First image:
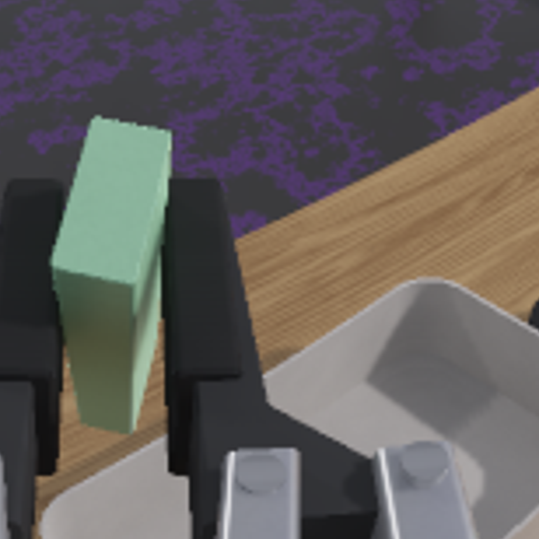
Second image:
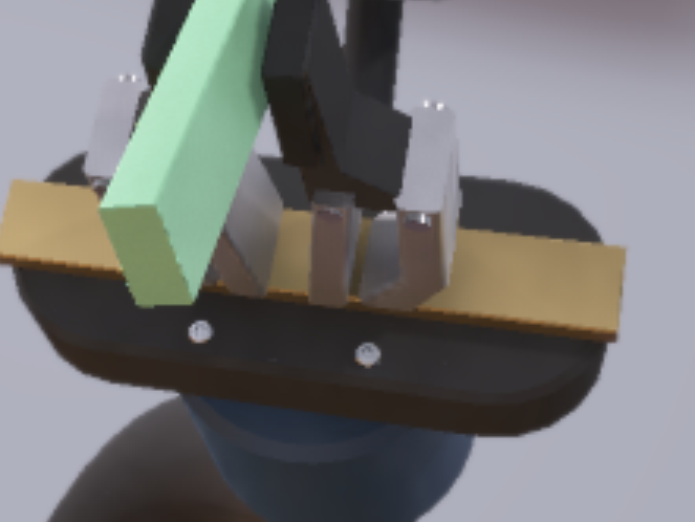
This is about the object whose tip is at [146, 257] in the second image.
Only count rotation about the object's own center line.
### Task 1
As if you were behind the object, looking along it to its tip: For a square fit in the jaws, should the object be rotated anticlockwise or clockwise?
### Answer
anticlockwise
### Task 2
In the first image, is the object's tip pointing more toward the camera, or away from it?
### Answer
away
